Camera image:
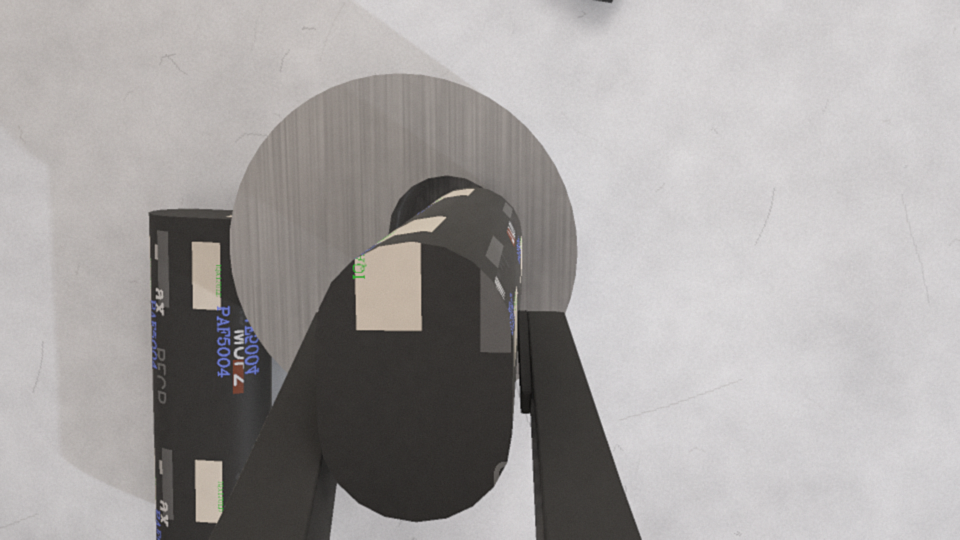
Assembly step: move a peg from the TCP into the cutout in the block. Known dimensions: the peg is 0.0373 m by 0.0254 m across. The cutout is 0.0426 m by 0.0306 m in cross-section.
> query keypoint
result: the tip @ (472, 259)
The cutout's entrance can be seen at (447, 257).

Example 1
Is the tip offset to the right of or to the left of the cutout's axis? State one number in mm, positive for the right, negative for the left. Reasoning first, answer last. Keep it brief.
Tip at (472, 259), cutout at (447, 257)
Gap along the axis ≈ 3.9 mm
Pushed straight in, it lands at (473, 257)
Its miss has a component of 26.2 px to the right
Scale that way ≈ 3.81 px/mm
Offset = 26.2 / 3.81 = 6.9 mm
So: 6.9
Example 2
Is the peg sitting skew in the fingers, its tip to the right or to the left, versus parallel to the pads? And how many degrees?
right, 3°
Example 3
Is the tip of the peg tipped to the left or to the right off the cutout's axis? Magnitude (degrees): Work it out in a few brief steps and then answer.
Tip at (472, 259)
50 mm back along its center line: (454, 297)
If it were straight, that would be at (456, 297)
The difference has a component of 1.8 px to the left
At about 5.04 px/mm, that's 1.8 / 5.04 = 0.4 mm
Its back end leans asin(0.4 / 50) = 0° that way
So: 0°
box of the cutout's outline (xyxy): [388, 176, 505, 335]
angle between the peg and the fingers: 32°
